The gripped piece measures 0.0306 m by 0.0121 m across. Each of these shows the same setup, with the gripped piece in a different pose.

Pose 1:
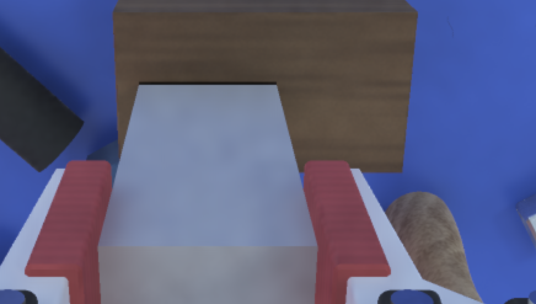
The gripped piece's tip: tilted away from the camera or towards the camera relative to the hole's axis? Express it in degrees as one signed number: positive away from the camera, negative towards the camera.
0

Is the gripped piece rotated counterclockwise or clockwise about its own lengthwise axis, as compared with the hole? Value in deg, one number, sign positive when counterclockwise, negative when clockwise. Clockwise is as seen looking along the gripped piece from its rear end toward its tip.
0

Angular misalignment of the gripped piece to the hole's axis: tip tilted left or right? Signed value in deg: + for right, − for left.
0

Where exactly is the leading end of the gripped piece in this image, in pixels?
(207, 110)

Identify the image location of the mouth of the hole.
(207, 108)

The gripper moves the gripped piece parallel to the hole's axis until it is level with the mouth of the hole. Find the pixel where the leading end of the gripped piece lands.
(207, 108)

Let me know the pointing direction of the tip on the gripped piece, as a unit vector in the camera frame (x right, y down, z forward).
[0.00, -0.40, 0.91]

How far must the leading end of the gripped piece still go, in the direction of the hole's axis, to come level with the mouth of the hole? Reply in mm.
1.7 mm

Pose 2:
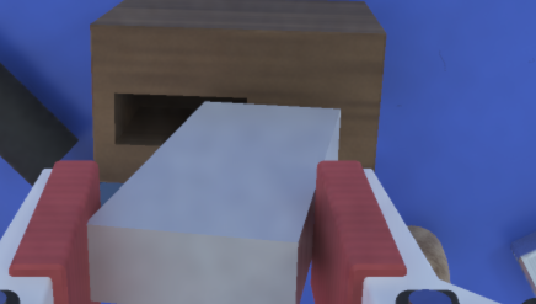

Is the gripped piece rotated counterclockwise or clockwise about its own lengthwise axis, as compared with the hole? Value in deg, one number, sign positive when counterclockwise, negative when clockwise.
1

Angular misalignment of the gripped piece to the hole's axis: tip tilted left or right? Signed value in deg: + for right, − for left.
8

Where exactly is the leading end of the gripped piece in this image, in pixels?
(270, 131)

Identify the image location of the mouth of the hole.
(179, 121)

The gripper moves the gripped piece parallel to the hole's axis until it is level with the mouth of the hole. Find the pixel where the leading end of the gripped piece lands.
(271, 125)

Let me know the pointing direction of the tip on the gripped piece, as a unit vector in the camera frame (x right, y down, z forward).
[0.22, -0.32, 0.92]

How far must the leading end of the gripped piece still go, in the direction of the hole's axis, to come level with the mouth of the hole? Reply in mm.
4.8 mm

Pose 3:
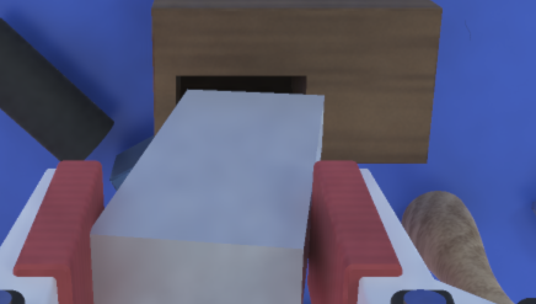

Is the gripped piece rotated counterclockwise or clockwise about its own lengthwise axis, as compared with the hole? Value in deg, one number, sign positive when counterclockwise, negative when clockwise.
0

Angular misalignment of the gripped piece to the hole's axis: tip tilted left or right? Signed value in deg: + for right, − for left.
9

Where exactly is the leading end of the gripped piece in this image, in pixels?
(254, 118)

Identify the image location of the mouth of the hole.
(240, 101)

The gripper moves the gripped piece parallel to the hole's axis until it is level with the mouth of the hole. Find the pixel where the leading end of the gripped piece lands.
(252, 104)

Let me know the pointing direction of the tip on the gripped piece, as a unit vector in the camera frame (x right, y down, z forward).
[0.16, -0.37, 0.91]

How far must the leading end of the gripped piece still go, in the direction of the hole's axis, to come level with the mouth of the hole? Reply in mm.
11.3 mm

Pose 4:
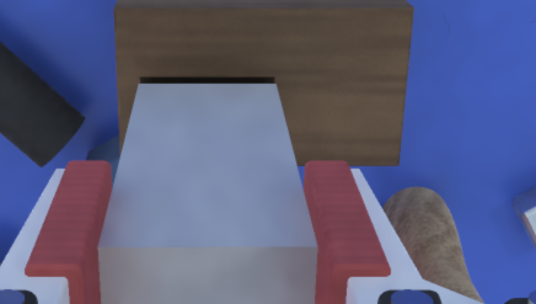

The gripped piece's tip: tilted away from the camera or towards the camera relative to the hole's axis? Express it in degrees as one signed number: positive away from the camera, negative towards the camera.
0

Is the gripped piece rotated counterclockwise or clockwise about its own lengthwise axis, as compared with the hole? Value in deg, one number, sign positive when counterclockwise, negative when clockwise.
0

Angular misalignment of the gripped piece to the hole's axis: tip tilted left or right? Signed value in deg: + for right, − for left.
0

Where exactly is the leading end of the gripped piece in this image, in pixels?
(207, 109)

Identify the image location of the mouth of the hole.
(207, 102)

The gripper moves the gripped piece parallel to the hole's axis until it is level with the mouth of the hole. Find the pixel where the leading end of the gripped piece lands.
(207, 102)

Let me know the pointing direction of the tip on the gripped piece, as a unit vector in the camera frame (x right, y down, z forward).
[0.00, -0.41, 0.91]

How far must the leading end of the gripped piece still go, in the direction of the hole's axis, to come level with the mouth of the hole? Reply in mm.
5.2 mm

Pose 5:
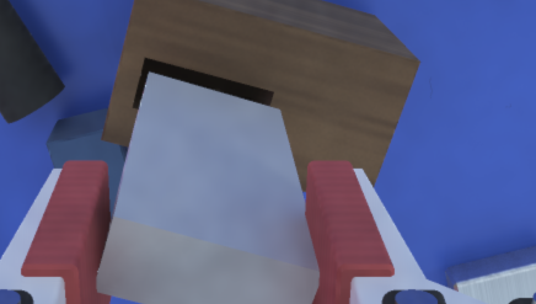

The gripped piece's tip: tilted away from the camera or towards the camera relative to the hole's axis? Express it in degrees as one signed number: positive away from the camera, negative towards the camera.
0

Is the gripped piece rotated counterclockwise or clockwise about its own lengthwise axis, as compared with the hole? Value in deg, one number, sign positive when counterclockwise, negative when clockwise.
-1

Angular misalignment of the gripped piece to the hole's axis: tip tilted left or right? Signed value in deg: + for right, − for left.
0

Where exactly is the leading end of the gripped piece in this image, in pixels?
(207, 115)

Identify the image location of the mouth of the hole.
(203, 99)

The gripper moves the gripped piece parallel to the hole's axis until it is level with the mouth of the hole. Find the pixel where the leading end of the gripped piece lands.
(207, 107)

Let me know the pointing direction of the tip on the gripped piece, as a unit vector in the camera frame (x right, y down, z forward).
[0.00, -0.38, 0.92]

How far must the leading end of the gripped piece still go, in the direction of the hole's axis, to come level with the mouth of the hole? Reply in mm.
6.3 mm

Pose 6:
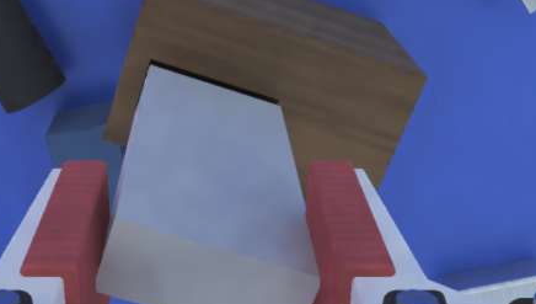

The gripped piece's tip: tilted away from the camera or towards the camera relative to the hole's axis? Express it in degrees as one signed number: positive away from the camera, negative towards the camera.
0

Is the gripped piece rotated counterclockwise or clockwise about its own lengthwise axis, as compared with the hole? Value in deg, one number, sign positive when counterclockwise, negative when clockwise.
0

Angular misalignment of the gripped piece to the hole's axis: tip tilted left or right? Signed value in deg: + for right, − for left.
0

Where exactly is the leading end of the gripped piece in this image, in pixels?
(207, 110)

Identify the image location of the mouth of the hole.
(207, 104)

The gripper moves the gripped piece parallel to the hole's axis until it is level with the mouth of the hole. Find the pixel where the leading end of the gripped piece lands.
(207, 104)

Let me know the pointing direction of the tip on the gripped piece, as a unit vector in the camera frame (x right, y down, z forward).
[0.00, -0.41, 0.91]

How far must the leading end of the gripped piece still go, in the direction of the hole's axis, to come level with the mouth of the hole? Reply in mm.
4.2 mm

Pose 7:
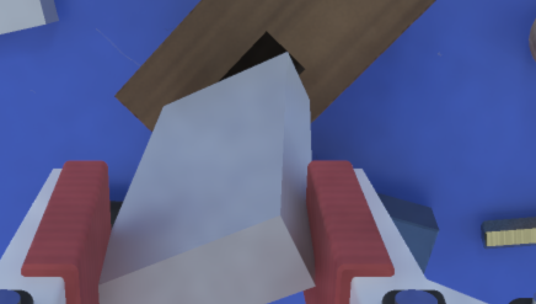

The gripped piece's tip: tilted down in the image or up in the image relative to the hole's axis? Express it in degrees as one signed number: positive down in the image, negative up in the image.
-10

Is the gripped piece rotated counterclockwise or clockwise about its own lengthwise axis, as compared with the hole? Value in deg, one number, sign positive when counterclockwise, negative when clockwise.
-22

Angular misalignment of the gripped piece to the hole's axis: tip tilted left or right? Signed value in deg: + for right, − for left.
-3

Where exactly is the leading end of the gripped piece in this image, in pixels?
(235, 103)

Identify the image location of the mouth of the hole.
(239, 98)

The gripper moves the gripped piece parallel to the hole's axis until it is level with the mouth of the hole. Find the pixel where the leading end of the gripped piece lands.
(239, 98)

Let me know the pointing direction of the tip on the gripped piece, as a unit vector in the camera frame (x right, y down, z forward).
[0.10, -0.43, 0.90]

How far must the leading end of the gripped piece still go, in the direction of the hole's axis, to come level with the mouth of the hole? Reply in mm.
Unclear from nearly end-on: about 0 to 13 mm. A look from the side would settle it.

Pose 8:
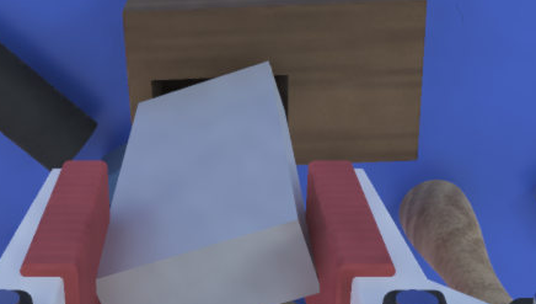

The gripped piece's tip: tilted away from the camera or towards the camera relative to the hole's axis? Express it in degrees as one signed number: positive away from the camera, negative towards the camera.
-1

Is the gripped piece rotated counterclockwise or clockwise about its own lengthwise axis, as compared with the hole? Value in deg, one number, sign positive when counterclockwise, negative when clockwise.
16

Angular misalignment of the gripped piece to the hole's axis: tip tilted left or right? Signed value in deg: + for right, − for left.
1

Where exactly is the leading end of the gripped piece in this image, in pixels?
(211, 106)

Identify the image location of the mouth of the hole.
(220, 103)

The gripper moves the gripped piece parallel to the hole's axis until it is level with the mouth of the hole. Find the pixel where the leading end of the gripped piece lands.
(211, 103)

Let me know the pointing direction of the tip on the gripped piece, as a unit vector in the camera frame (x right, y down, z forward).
[0.01, -0.42, 0.91]

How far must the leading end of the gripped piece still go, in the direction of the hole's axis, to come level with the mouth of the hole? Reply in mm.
2.7 mm
